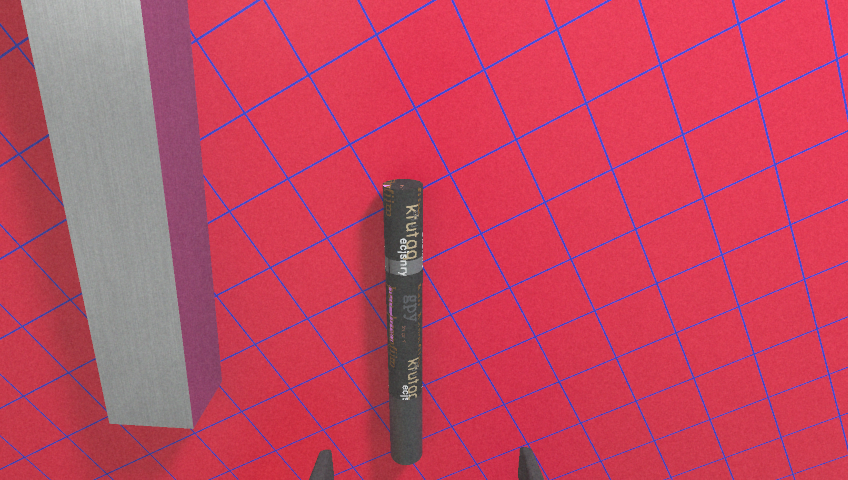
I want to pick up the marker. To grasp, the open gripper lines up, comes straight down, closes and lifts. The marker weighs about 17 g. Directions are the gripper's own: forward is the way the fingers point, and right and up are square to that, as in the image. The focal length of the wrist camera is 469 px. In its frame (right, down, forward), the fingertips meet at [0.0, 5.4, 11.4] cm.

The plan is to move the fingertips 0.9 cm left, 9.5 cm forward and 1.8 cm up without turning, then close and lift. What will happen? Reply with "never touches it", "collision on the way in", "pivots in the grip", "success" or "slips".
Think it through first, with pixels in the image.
Open fingertips: [348, 245] and [456, 244]
Their height above the table: 0.8 cm
Way in: clear.
The fingers overlap it by 0.8 cm from their tips.
Width at the pads: 1.5 cm
Once gripped, the pads press on it about 5° from head-on.
Weight: about 17 g
Center of mass: [404, 335], 4.4 cm horizontally from the middle of where it's gripped
The pads can hold that.
Answer: success
